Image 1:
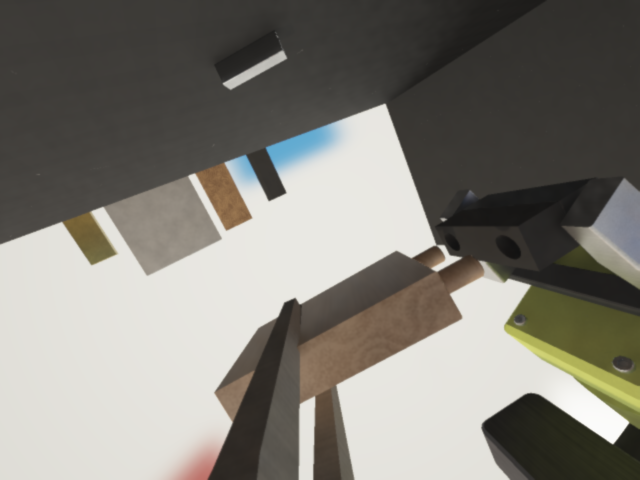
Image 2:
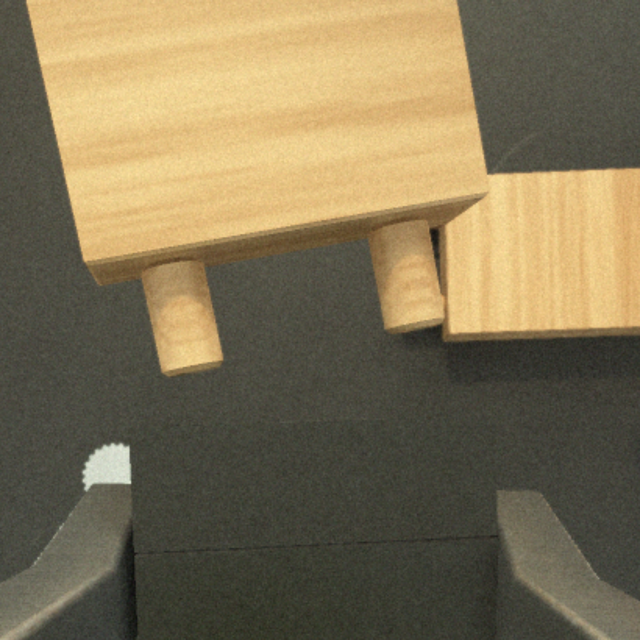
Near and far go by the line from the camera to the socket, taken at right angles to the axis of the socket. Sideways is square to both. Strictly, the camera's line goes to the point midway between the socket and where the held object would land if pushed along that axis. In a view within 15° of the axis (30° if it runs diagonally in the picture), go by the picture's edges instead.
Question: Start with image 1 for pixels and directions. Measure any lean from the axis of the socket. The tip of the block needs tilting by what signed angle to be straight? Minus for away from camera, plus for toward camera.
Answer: -9°
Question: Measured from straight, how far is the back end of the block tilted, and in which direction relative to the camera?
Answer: 9°, away from the camera
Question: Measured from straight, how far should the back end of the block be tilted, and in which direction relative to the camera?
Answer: 9°, toward the camera
